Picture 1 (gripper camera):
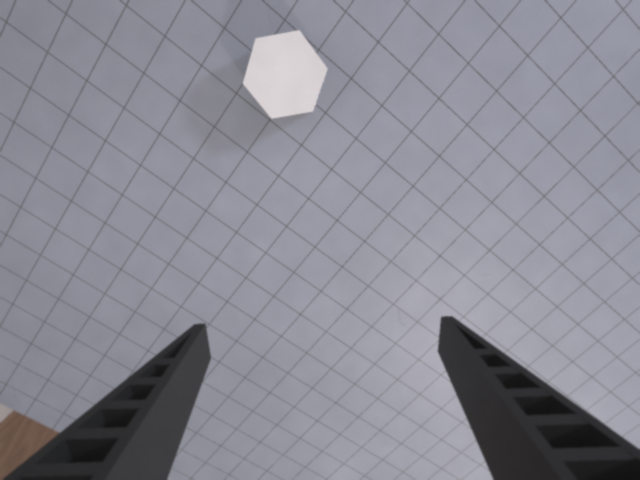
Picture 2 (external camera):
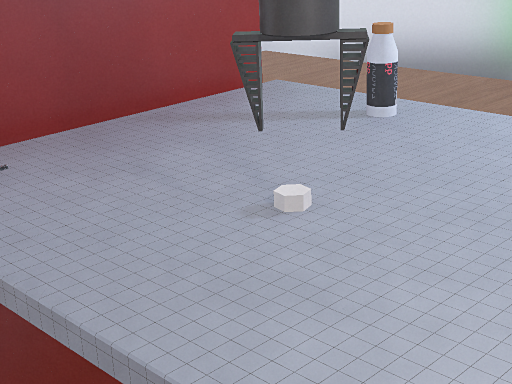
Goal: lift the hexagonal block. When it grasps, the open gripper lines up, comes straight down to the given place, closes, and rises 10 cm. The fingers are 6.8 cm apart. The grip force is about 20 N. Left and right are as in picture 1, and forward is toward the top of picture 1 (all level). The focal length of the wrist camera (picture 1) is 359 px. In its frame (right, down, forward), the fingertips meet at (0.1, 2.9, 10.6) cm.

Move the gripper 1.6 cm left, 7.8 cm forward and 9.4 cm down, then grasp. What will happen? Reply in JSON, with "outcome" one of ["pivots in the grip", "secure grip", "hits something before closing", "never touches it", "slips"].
{"outcome": "secure grip"}

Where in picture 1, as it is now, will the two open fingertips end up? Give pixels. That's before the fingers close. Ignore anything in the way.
(213, 79) and (359, 74)

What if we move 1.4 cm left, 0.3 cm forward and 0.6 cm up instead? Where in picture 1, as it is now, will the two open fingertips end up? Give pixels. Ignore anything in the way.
(148, 346) and (395, 339)

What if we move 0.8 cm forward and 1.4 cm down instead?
(218, 293) and (427, 286)

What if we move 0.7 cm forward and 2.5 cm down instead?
(226, 281) and (419, 276)

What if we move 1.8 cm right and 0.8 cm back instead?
(272, 364) and (496, 357)

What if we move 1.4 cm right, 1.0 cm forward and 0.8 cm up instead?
(250, 325) and (506, 318)

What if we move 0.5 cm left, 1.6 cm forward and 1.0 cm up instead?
(170, 312) and (437, 304)
